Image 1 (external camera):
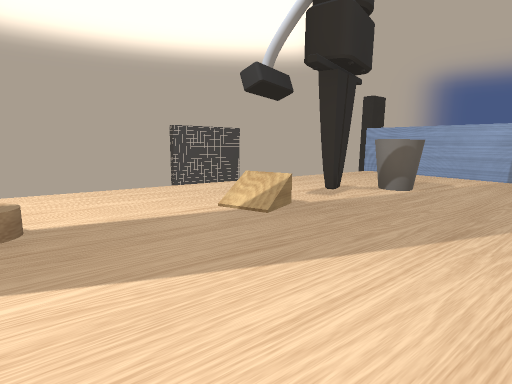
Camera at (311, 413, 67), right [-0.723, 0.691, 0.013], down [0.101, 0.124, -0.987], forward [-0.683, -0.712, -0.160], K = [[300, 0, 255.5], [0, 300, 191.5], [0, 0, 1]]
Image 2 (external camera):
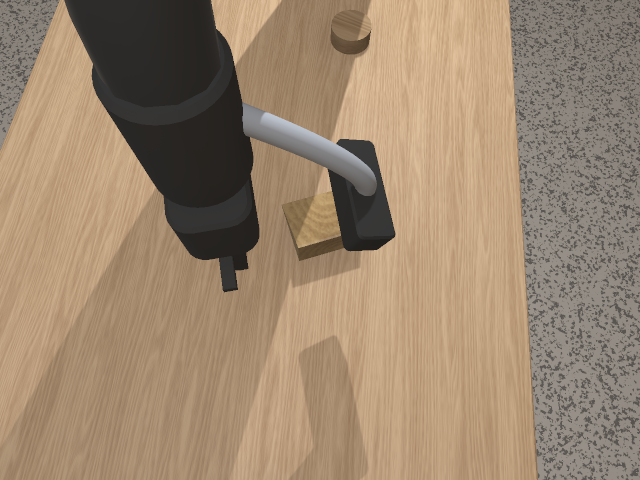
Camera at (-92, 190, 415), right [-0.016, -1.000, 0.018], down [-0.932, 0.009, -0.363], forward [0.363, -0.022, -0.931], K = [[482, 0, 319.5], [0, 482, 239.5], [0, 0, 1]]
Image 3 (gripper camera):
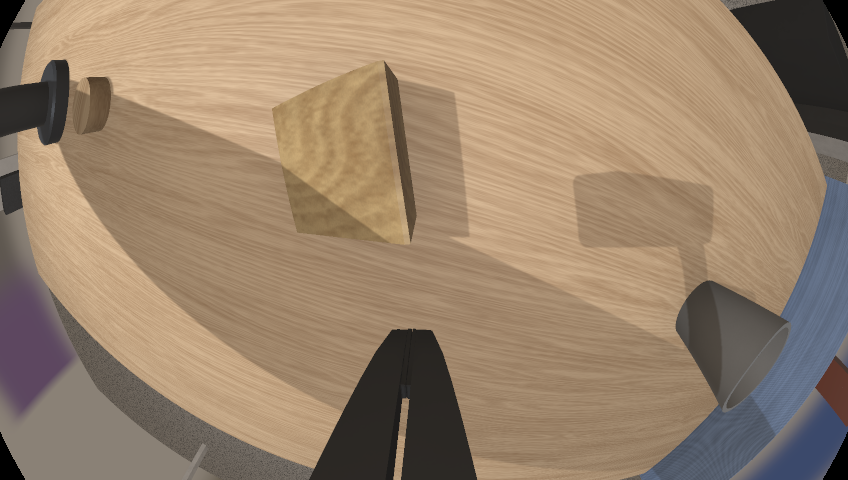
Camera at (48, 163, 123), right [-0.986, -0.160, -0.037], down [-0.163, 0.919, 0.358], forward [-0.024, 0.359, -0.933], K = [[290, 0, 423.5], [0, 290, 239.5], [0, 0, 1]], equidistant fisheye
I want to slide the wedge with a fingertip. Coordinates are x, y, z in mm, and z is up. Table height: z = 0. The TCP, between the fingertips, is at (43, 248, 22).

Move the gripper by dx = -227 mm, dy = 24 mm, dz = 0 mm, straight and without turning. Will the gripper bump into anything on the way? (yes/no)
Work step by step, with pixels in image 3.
Path of the gripper's tip: (412, 335) to (697, 368)
Height above the table: 22 mm to 22 mm
After 170 mm, a finger hits the cup at (723, 407).
Answer: yes
